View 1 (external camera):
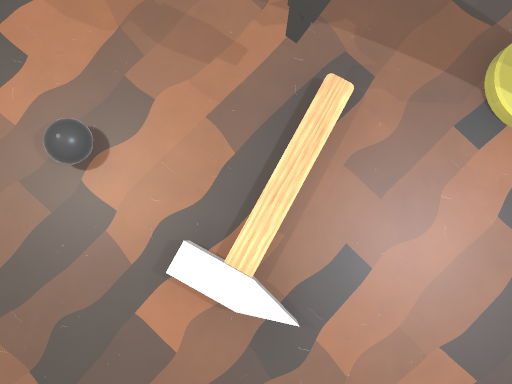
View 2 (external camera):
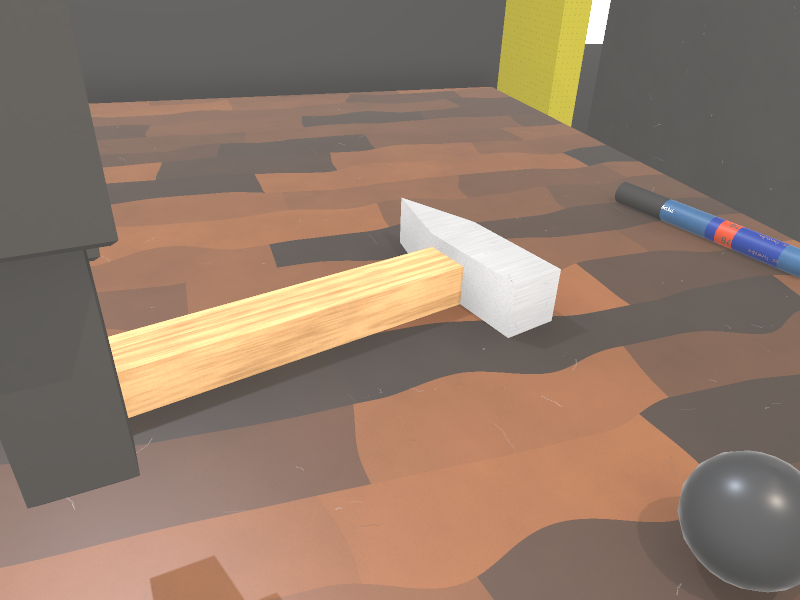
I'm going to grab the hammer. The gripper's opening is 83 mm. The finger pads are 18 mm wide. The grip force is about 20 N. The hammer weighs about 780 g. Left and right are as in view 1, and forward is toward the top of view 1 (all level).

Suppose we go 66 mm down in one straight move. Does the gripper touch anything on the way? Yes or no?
No
